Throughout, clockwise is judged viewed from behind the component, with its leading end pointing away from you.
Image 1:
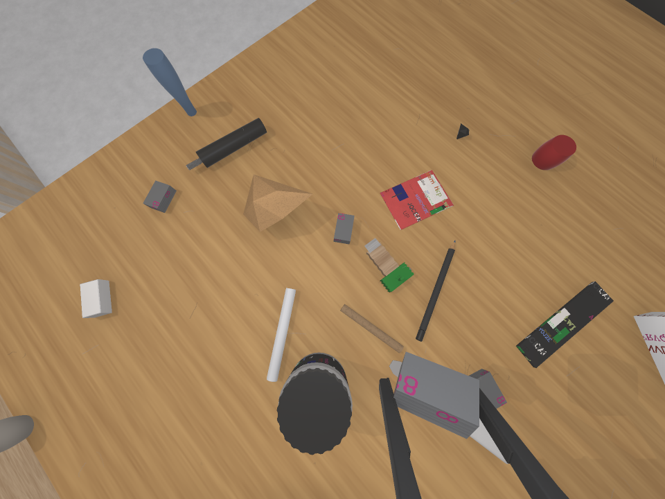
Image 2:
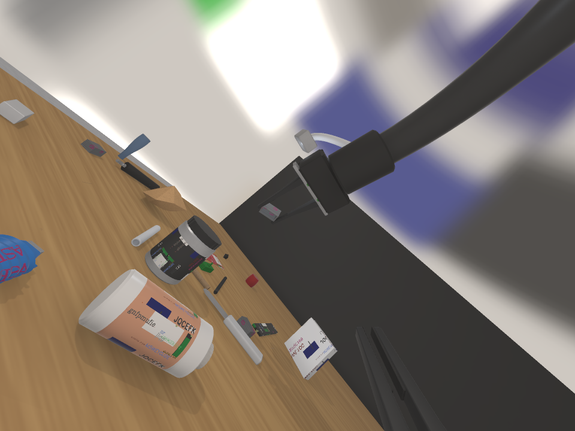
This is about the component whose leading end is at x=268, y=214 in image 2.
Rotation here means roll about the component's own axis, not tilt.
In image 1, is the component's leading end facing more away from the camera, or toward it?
away

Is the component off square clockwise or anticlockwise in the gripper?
clockwise
